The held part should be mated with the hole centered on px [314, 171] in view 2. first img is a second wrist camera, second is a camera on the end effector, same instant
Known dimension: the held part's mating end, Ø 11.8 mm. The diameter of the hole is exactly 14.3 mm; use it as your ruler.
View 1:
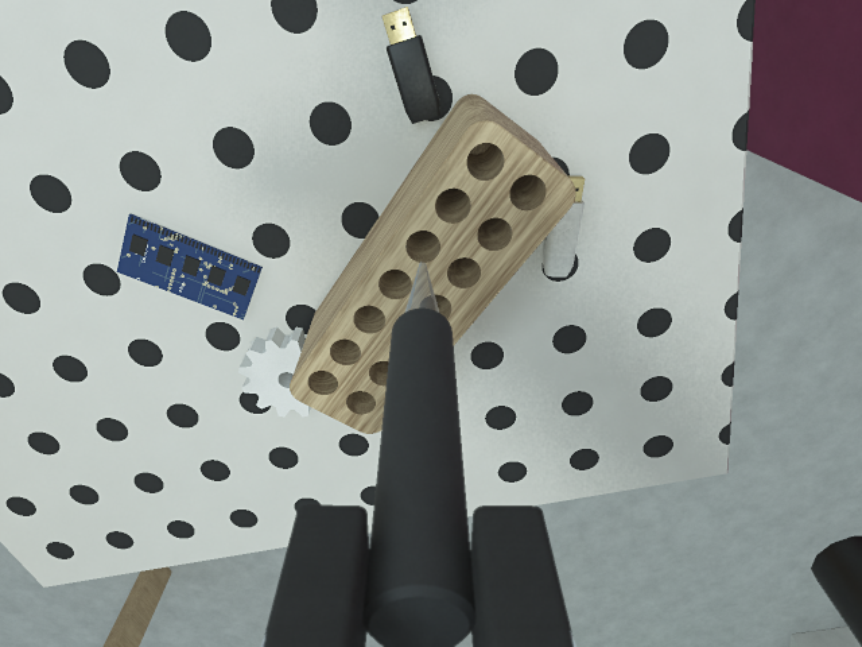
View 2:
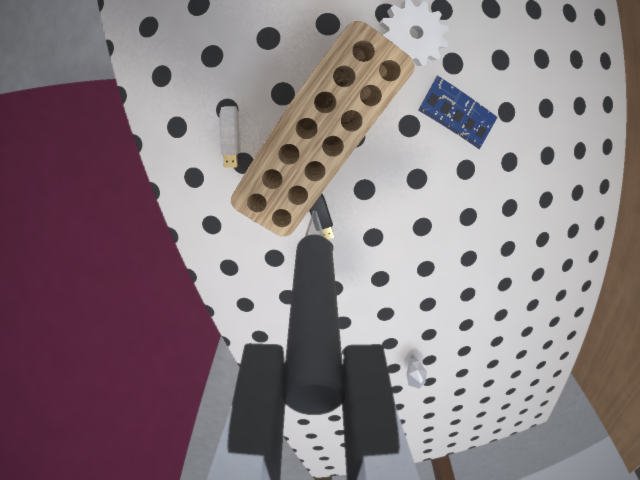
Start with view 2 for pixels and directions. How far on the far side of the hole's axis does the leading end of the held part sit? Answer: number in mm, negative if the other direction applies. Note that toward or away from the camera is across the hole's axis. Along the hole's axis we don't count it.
+11.8
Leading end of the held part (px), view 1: (422, 265)
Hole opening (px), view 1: (423, 246)
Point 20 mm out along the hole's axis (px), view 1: (422, 267)
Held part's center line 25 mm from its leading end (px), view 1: (422, 300)
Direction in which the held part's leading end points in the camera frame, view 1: [-0.01, -0.50, 0.86]
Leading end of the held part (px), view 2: (314, 212)
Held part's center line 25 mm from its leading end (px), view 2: (314, 231)
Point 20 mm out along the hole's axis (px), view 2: (314, 179)
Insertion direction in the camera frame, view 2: [-0.01, -0.46, 0.89]
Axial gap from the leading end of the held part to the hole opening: 44.3 mm
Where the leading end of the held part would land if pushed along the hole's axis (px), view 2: (314, 187)
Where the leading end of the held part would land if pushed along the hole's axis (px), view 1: (423, 219)
